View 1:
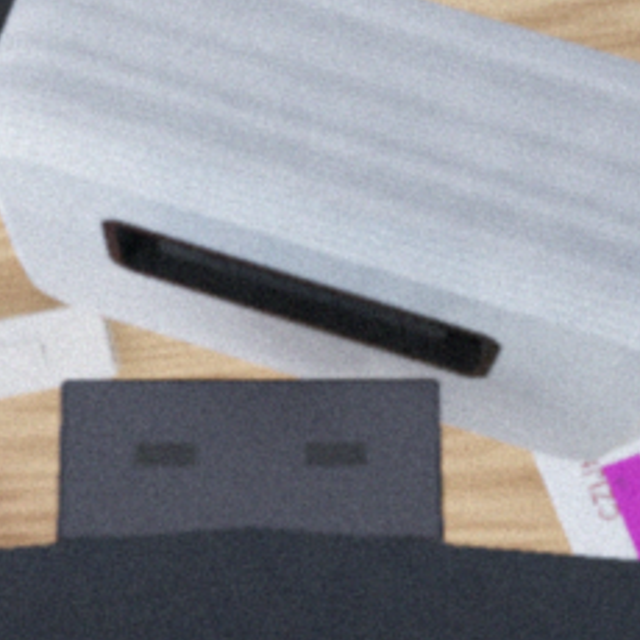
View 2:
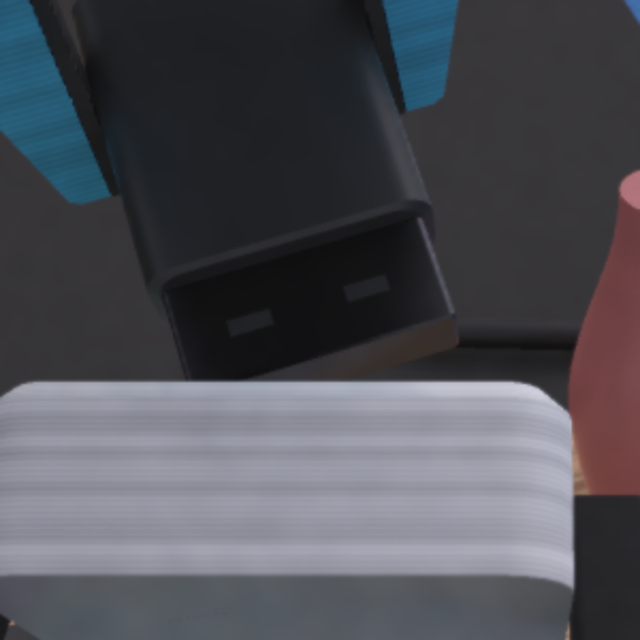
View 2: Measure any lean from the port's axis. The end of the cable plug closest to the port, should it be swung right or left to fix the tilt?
It should be swung left.
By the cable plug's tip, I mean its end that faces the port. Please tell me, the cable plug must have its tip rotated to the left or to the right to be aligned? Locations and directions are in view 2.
To the left.
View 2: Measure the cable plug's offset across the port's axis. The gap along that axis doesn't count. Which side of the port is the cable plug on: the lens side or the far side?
the far side
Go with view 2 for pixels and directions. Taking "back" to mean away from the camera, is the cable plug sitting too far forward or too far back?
too far back
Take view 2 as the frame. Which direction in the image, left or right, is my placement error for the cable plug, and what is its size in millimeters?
Right, 1.7 mm
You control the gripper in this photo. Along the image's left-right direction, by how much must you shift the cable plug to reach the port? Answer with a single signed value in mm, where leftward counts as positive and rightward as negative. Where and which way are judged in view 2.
+1.7 mm
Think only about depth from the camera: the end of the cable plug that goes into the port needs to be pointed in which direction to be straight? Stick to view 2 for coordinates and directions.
Away from the camera
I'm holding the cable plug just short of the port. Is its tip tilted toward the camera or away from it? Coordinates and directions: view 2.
Toward the camera.
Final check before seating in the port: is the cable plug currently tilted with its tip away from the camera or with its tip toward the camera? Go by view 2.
It is tilted with its tip 4° toward the camera.
